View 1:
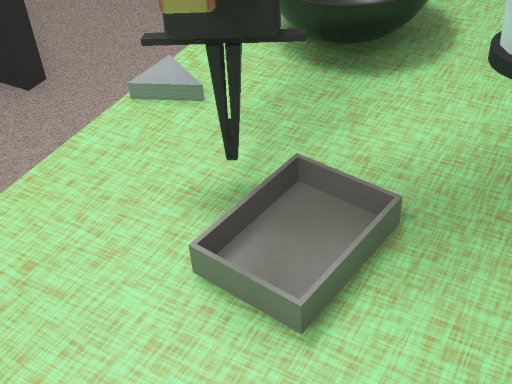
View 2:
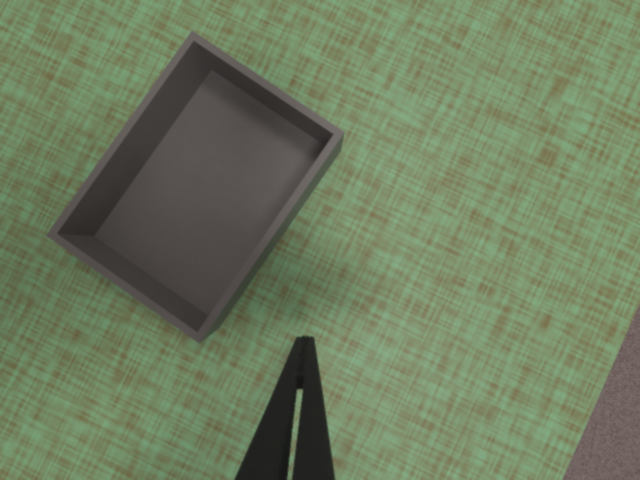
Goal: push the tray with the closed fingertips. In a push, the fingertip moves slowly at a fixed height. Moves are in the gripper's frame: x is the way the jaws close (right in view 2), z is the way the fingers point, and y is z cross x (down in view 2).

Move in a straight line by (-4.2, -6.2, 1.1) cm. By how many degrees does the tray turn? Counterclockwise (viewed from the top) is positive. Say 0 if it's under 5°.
0
